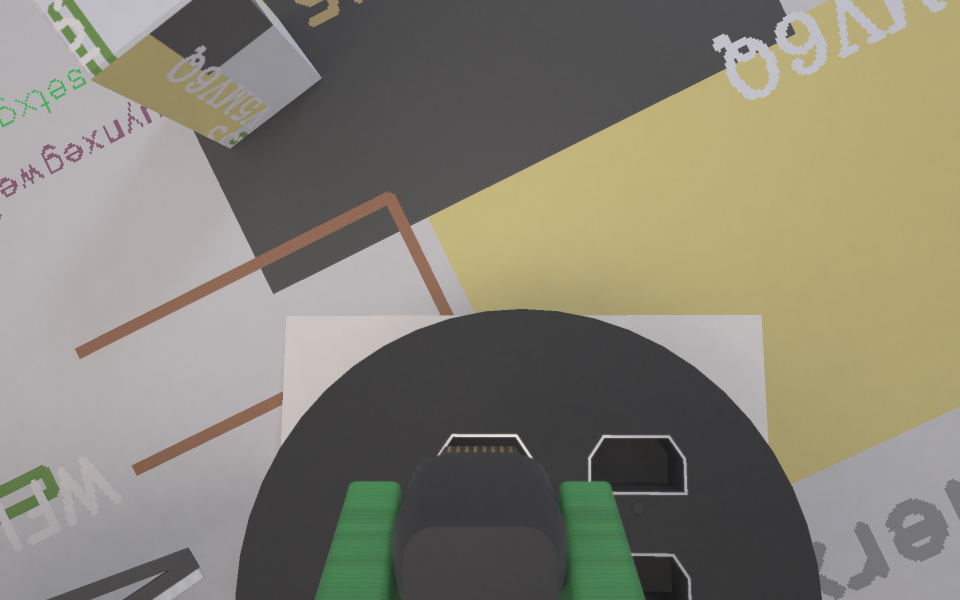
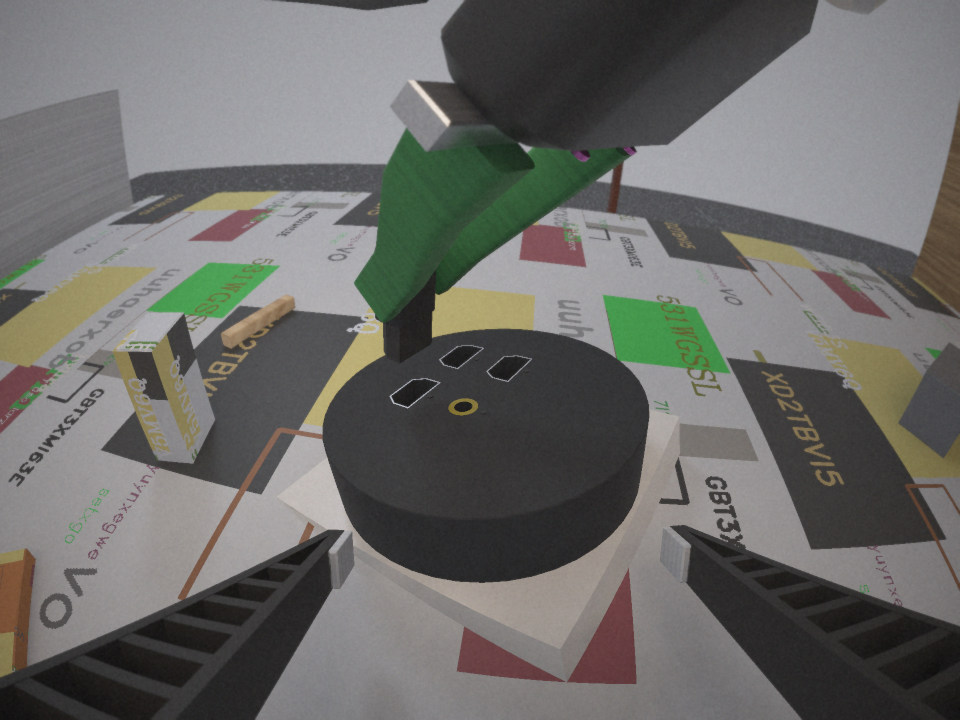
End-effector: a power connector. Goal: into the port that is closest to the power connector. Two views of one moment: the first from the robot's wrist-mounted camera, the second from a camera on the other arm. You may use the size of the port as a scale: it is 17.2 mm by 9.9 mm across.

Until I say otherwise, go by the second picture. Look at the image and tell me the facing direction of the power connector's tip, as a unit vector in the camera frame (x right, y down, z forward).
[-0.07, 0.86, 0.51]
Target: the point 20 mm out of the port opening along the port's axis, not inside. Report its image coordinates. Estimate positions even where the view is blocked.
[404, 339]
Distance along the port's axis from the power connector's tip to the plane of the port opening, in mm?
16.2 mm
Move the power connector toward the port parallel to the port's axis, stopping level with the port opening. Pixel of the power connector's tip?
[412, 391]
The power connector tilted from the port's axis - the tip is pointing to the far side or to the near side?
Far side
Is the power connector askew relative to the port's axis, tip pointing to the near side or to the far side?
Far side
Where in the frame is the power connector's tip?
[405, 349]
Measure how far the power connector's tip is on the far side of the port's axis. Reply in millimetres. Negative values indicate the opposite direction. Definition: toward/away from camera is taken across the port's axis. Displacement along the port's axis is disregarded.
0.0
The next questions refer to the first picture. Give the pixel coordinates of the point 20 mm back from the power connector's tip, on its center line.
[480, 513]
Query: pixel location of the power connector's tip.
[480, 473]
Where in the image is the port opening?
[484, 463]
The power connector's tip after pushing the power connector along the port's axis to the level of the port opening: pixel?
[484, 463]
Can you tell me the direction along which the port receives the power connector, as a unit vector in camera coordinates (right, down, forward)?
[0.05, 0.14, 0.99]
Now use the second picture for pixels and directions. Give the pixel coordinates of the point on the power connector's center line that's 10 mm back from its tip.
[405, 322]
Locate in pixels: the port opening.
[412, 391]
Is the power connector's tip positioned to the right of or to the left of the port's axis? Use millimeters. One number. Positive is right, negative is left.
-0.1
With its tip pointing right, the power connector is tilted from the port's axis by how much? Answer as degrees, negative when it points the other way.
-8
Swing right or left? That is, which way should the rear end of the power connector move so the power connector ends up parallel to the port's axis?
Left
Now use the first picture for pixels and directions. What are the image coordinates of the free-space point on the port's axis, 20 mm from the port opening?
[479, 477]
